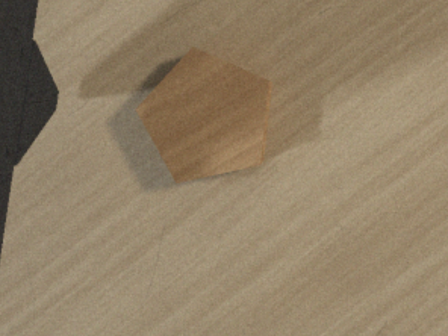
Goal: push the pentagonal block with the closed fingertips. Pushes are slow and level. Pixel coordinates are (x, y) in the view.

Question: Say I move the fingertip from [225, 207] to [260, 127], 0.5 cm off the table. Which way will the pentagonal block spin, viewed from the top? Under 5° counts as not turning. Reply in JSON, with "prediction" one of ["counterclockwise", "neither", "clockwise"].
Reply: {"prediction": "counterclockwise"}
